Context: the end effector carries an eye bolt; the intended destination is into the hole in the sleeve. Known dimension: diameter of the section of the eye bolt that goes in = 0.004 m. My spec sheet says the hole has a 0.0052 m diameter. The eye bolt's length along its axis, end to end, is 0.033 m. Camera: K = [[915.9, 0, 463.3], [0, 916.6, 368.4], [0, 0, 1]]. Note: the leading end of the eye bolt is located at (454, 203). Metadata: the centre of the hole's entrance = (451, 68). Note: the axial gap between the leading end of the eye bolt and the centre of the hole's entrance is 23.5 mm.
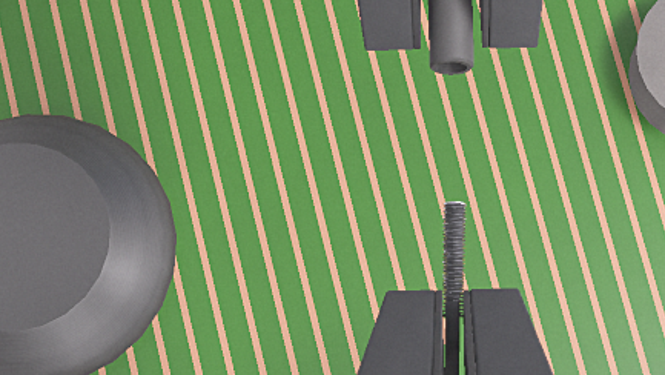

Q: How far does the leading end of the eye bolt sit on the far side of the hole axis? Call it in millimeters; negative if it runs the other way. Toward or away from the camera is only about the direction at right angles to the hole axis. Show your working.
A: Tip at (454, 203), hole at (451, 68)
Gap along the axis ≈ 23.5 mm
Pushed straight in, it lands at (451, 64)
Its miss has a component of 3.2 px towards the camera
Scale that way ≈ 2.11 px/mm
Offset = 3.2 / 2.11 = 1.5 mm
Final answer: -1.5

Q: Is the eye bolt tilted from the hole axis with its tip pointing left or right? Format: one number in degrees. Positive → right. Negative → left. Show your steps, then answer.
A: Tip at (454, 203)
20 mm back along its center line: (452, 322)
If it were straight, that would be at (457, 322)
The difference has a component of 4.8 px left
At about 5.96 px/mm, that's 4.8 / 5.96 = 0.8 mm
Its tail end leans asin(0.8 / 20) = 2° that way, so its tip points right
Final answer: +2
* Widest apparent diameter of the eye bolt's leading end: 24 px
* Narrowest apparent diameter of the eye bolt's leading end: 4 px
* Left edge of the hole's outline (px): (436, 68)
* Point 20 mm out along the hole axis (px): (454, 184)
